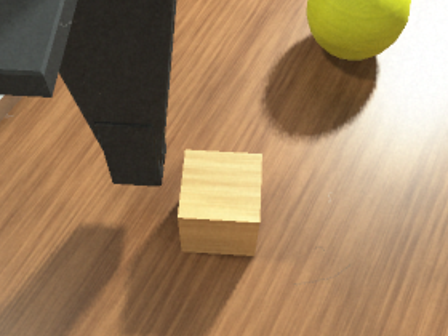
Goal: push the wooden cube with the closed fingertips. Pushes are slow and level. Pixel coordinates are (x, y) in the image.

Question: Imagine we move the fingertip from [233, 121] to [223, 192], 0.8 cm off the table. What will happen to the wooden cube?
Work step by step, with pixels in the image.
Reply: In the image, it goes mostly down.
The center of mass is at [220, 204]. Projected to the push's height, it's at [220, 212].
The push's line passes through the center of mass.
Pushing down, through the center of mass, slides it with almost no turn.
Answer: It slides along with almost no turn.
